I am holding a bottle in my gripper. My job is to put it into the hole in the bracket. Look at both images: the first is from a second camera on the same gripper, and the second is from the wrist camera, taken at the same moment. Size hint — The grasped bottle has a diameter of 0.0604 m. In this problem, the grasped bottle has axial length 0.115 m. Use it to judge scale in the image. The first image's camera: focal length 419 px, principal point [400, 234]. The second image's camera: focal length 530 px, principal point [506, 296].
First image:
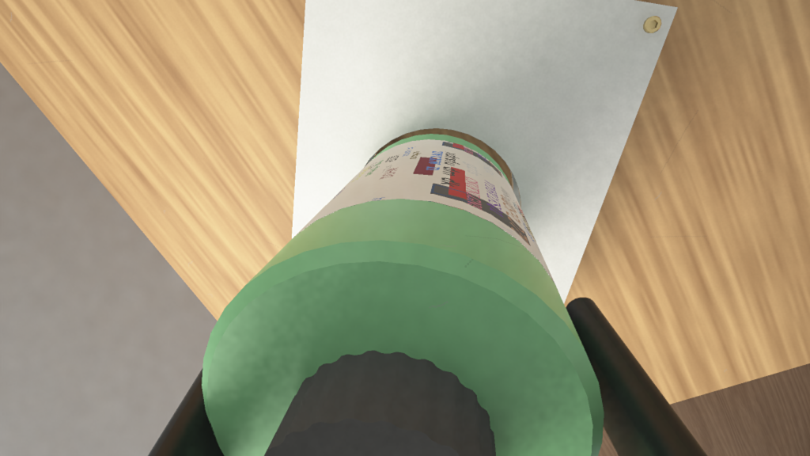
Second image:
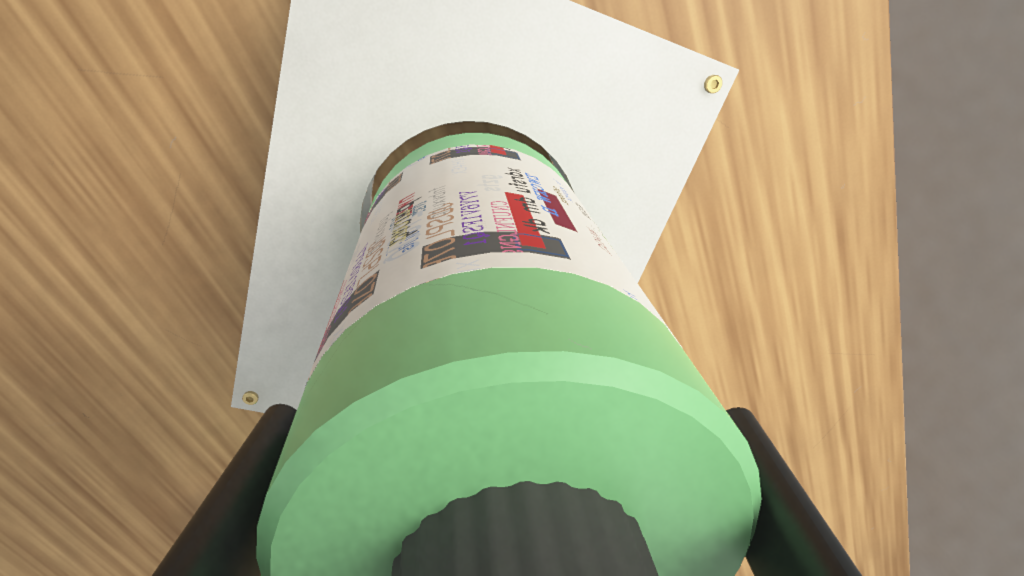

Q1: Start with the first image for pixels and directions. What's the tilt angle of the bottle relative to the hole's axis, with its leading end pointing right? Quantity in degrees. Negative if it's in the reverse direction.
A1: 0.4

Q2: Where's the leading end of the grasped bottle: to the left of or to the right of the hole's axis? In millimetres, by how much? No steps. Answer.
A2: 1 mm left

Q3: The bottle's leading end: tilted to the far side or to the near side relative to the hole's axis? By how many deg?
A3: 2.2 degrees to the far side

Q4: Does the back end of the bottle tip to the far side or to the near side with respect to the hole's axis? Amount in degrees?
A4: 2.2 degrees to the near side
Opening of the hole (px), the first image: [434, 213]
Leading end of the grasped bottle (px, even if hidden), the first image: [432, 215]
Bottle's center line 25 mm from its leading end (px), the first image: [427, 240]
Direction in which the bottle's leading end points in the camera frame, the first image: [0.13, -0.36, 0.92]
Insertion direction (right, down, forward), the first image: [0.13, -0.39, 0.91]
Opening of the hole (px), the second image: [472, 234]
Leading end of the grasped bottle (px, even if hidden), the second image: [475, 238]
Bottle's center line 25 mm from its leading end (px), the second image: [480, 277]
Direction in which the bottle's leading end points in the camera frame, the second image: [-0.10, -0.48, 0.87]
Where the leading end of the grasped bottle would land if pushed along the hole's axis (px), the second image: [474, 235]
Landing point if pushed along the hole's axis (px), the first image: [432, 213]
